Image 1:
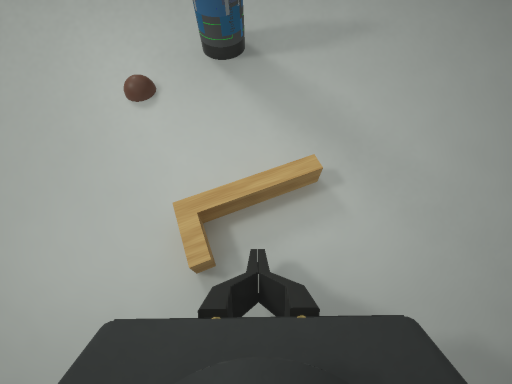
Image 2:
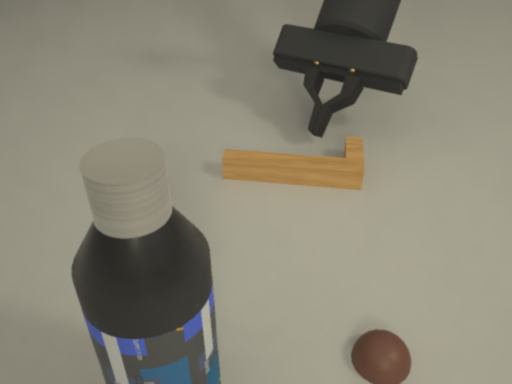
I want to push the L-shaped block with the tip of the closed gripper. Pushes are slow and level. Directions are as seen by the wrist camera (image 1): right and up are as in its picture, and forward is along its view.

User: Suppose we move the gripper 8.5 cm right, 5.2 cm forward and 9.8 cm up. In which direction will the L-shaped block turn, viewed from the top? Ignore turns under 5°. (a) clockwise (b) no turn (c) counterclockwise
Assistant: b

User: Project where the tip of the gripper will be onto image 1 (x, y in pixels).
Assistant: (354, 133)

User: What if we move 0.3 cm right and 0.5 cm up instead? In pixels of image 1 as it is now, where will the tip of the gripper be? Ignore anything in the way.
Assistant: (262, 255)

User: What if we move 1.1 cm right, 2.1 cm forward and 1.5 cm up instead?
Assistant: (272, 233)
